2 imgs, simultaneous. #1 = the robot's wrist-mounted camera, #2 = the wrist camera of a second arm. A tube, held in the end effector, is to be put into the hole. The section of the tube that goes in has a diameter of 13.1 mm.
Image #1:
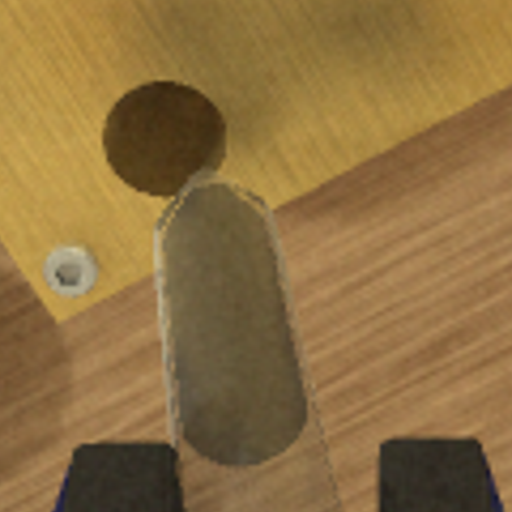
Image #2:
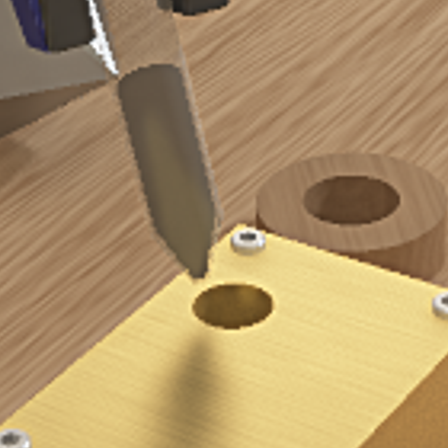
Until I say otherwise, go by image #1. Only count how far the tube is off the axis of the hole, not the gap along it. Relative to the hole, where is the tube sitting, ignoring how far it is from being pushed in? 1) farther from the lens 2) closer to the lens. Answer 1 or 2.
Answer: 1
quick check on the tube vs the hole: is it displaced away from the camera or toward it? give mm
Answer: away from the camera, 1.5 mm
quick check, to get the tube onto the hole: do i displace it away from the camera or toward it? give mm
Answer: toward the camera, 1.5 mm
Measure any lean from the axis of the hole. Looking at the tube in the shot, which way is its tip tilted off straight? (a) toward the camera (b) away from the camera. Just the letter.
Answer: a
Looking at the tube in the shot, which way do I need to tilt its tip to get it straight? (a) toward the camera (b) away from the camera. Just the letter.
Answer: b
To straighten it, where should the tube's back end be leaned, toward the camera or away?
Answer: It should be leaned toward the camera.
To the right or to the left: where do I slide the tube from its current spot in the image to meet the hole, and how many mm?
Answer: To the left, 5.3 mm
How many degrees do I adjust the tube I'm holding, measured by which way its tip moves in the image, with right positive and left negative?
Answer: 9°
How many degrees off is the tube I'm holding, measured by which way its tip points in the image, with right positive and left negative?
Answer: -9°
